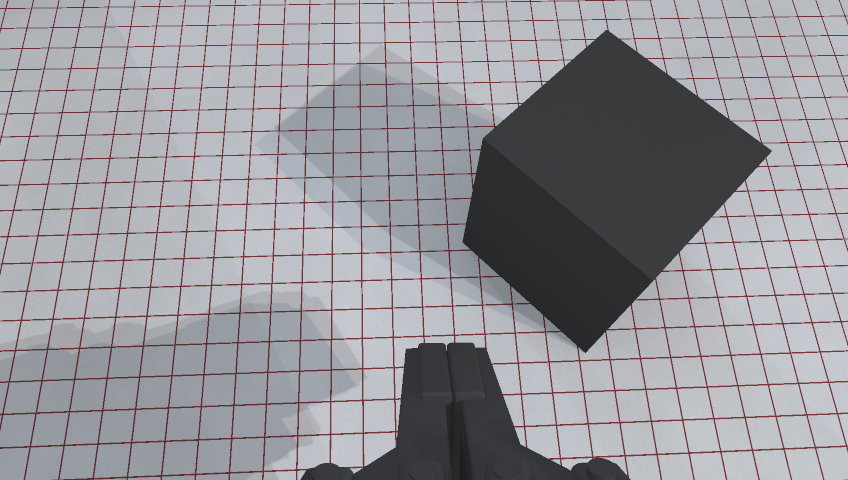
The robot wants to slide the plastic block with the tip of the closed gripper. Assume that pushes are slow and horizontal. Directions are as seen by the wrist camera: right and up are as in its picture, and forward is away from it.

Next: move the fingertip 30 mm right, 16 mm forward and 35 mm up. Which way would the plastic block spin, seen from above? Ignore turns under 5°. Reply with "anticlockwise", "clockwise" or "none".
none

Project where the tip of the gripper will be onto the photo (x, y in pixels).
(565, 232)

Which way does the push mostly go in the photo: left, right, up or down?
up

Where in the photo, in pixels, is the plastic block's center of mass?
(595, 203)

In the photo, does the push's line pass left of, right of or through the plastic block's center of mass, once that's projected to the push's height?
Through it

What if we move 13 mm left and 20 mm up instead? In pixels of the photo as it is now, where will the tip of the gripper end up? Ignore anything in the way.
(385, 298)

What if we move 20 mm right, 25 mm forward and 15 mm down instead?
(518, 423)
